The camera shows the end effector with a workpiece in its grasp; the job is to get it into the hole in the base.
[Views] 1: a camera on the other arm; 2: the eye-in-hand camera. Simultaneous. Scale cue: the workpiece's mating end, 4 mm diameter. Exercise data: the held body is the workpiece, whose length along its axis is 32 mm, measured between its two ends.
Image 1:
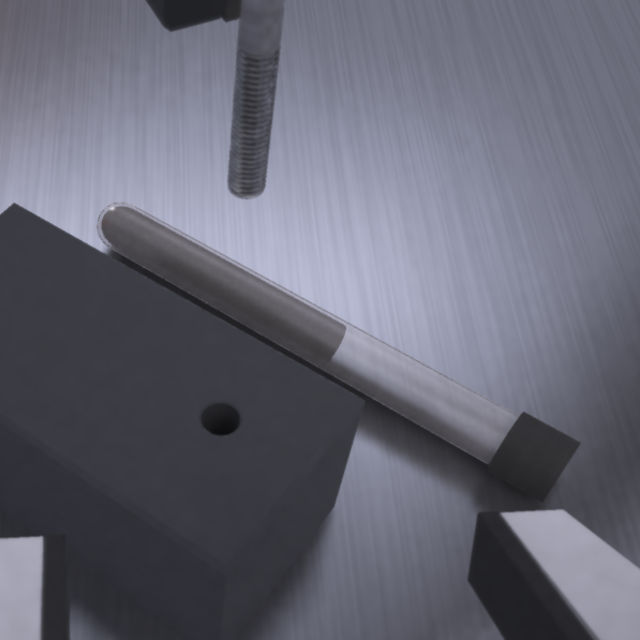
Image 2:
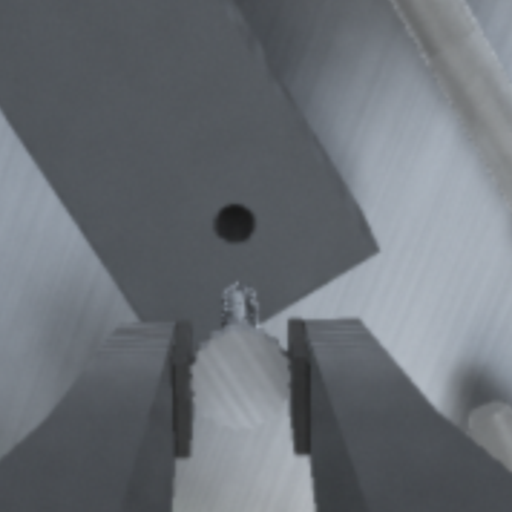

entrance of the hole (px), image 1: x=220, y=417
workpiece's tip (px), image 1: x=246, y=186
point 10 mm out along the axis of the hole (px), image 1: x=224, y=375
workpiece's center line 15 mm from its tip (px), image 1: x=257, y=64
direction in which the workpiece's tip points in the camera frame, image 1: [0.03, 0.56, 0.83]
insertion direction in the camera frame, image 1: [0.03, 0.56, 0.83]
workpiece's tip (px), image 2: x=239, y=299
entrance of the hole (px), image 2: x=234, y=224
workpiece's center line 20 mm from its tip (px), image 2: x=240, y=346
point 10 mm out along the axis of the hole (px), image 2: x=235, y=238
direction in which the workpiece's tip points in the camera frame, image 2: [-0.01, -0.25, 0.97]
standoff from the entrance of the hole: 43.4 mm
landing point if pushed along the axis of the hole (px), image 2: x=238, y=226
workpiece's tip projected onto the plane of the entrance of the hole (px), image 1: x=224, y=419
